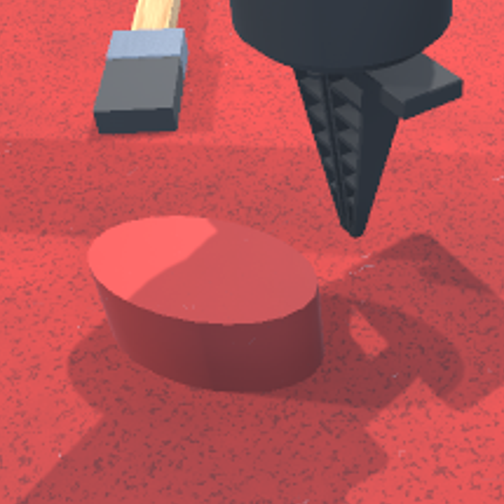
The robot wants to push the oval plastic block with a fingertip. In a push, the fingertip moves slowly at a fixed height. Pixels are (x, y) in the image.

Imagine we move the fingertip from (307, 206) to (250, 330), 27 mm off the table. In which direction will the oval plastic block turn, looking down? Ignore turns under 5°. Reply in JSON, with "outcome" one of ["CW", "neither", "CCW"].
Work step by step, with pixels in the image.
In the image, it goes mostly down.
The center of mass is at (209, 302). Projected to the push's height, it's at (203, 279).
The push's line passes right of the center of mass.
Pushing down, right of the center of mass, turns it clockwise.
Answer: {"outcome": "CW"}
